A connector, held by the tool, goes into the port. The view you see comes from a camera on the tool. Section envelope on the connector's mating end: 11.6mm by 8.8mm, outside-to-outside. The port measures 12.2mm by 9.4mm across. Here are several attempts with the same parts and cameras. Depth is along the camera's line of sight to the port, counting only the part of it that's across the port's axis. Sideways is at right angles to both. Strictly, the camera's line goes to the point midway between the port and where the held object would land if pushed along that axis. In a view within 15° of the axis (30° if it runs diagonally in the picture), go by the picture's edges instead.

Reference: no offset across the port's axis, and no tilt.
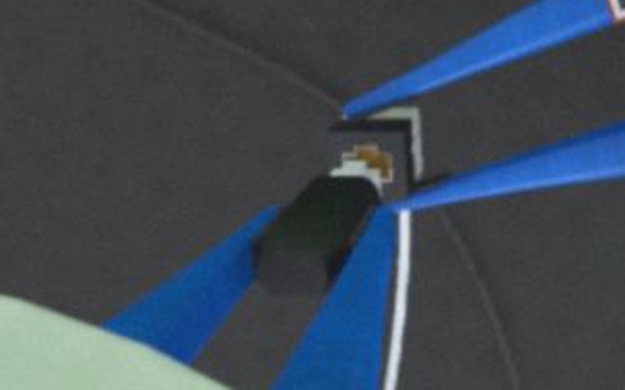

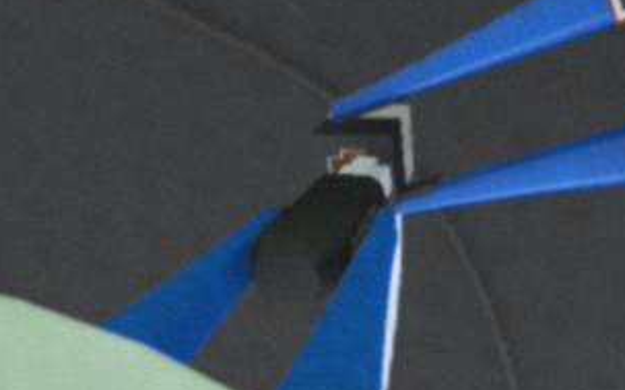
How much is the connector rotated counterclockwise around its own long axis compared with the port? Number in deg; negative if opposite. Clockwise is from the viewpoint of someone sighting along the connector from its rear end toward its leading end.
0.3
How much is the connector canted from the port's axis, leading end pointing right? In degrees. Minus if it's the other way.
3.7
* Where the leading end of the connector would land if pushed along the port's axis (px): [370, 173]
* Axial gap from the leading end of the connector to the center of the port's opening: 3.0 mm

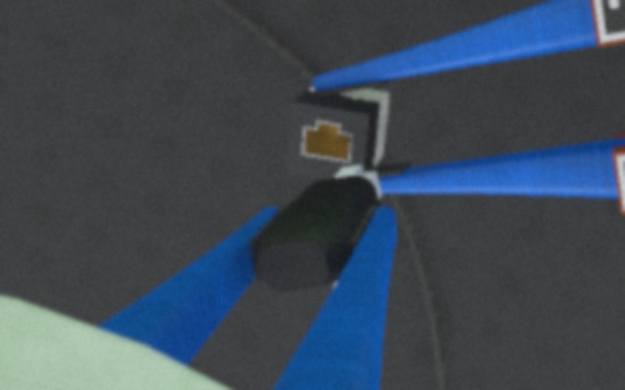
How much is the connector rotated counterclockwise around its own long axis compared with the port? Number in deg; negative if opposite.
18.6
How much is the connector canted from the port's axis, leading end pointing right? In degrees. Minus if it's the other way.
-0.6
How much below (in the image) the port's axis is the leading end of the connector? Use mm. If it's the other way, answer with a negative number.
8.4
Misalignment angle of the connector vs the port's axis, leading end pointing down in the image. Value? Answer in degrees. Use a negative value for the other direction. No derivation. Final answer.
3.0
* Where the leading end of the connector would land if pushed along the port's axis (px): [365, 174]
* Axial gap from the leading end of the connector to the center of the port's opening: 10.3 mm

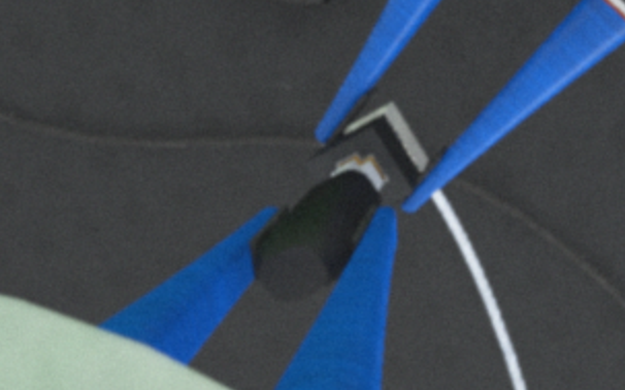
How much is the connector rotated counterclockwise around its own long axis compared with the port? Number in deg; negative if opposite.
0.0
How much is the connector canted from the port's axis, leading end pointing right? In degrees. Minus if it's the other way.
0.0
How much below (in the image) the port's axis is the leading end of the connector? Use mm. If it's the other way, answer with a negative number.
0.1
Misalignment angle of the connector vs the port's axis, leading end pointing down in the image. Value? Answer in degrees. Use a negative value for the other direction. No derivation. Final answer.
0.0
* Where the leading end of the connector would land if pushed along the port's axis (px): [360, 178]
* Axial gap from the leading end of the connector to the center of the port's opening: 2.3 mm

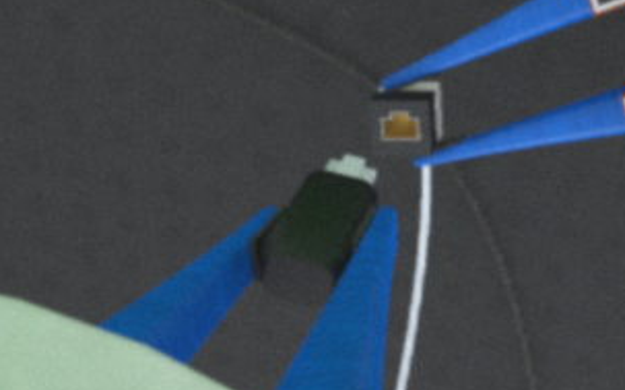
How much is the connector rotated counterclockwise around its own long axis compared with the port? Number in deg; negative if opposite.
-16.5
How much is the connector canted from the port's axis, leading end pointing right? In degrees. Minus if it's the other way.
-3.4
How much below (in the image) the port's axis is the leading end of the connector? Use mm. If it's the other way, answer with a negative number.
-5.2
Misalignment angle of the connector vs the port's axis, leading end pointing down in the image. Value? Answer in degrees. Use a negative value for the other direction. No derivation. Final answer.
-1.8
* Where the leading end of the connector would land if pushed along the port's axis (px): [396, 114]
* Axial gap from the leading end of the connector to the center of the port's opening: 63.7 mm

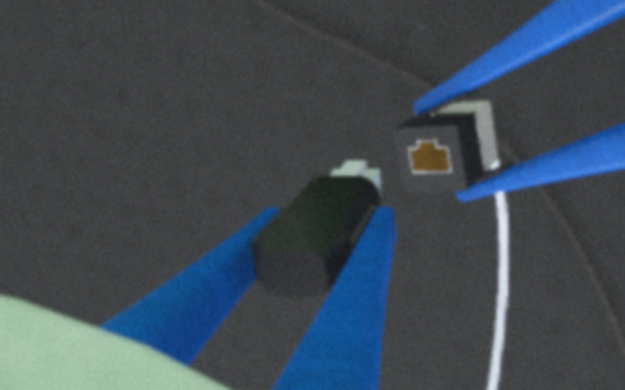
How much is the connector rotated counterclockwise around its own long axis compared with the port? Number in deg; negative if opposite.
-6.9
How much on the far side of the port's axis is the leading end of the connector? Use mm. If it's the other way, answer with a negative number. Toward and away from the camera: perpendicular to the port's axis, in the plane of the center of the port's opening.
2.7
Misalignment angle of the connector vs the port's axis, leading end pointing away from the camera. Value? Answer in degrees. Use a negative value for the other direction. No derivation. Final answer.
14.4
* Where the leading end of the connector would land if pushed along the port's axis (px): [408, 145]
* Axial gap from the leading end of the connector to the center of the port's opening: 31.2 mm

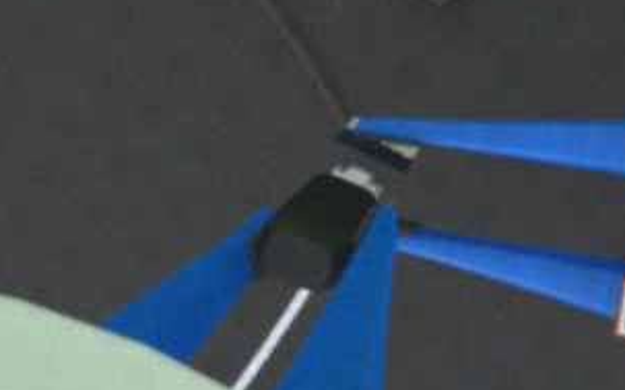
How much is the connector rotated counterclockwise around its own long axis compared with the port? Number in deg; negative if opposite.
2.6
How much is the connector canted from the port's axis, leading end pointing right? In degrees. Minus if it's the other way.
-1.4
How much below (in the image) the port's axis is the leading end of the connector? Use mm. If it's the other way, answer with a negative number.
-1.5
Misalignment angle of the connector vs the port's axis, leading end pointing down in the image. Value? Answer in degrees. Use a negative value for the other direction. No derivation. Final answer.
2.6
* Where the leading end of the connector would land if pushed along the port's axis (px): [356, 183]
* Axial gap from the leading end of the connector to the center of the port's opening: 5.8 mm
